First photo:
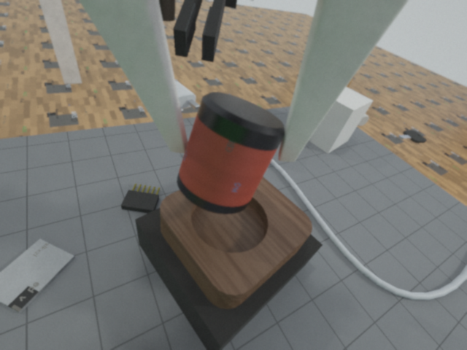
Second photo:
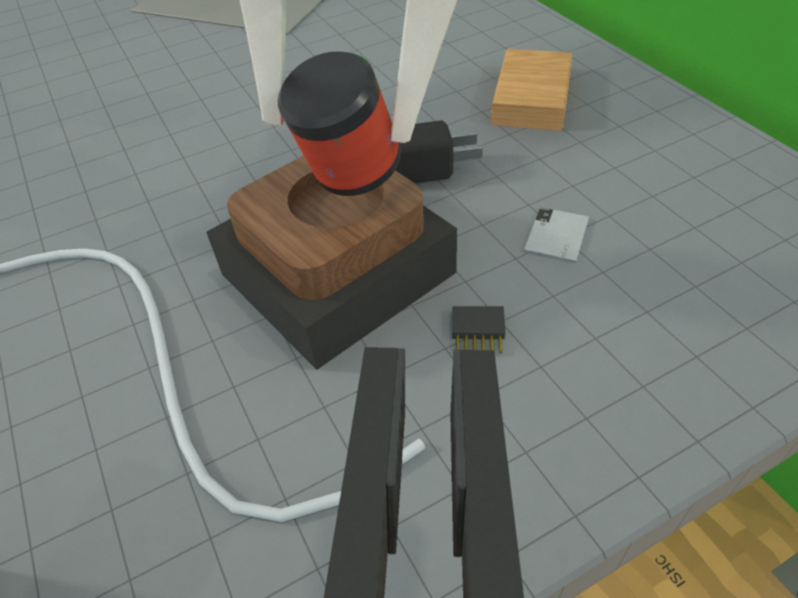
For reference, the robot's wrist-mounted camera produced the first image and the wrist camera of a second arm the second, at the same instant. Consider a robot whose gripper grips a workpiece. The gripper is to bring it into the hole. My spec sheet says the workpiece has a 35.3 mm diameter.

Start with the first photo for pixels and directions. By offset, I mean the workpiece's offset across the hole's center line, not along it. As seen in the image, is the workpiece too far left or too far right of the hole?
Too far left

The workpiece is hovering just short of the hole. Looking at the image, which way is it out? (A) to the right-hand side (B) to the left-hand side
B

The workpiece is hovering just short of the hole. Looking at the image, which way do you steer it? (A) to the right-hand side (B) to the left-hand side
A

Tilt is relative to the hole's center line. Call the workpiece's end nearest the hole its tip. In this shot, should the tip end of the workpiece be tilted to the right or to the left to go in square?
It should be tilted to the right.

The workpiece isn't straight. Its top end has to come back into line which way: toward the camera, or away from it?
toward
